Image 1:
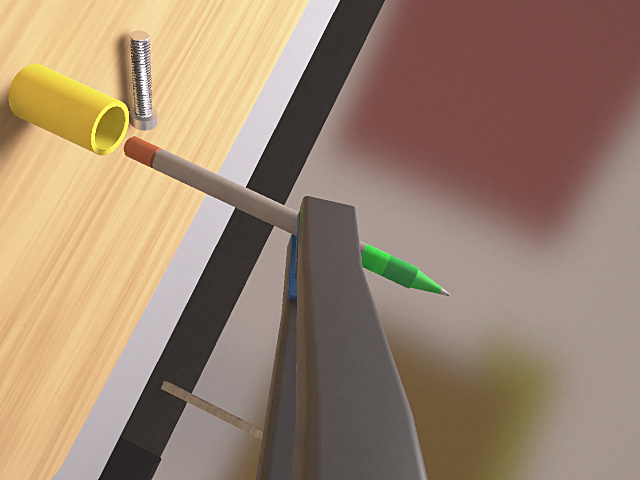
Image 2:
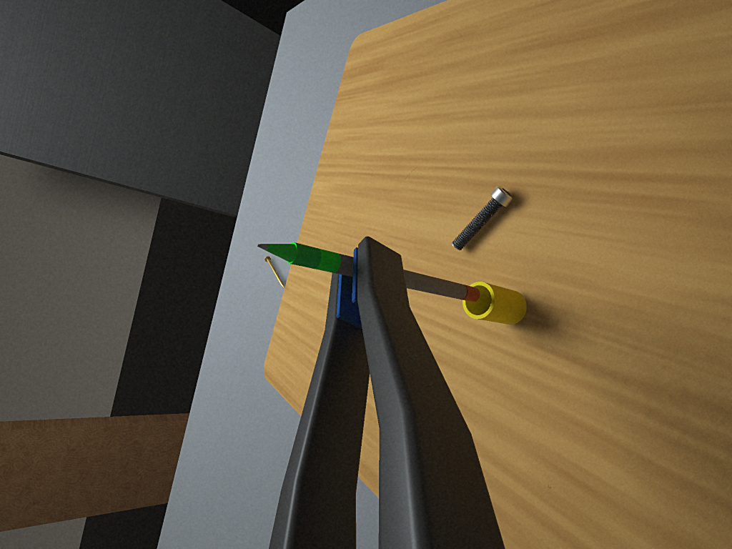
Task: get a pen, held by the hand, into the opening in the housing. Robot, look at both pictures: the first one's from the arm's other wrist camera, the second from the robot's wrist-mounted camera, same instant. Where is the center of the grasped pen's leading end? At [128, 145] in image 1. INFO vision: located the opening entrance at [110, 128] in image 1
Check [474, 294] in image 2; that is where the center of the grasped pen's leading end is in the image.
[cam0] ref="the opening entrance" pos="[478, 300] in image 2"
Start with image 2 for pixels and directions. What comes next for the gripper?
It's lined up and straight, so slide it straight in.
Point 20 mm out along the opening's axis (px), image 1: [163, 153]
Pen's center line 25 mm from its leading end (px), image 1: [194, 175]
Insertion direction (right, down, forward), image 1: [-0.90, -0.42, 0.08]
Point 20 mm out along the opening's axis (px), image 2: [453, 294]
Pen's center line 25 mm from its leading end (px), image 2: [442, 287]
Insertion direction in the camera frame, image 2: [0.76, 0.17, 0.63]
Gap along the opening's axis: 6.9 mm
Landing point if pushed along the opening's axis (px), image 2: [482, 296]
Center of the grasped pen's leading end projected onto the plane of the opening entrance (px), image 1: [110, 136]
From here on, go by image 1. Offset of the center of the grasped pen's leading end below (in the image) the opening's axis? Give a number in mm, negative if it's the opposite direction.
2.5
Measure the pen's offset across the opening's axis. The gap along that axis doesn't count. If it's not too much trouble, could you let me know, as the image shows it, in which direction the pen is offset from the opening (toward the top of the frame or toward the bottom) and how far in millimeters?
Toward the bottom of the frame, 2.5 mm
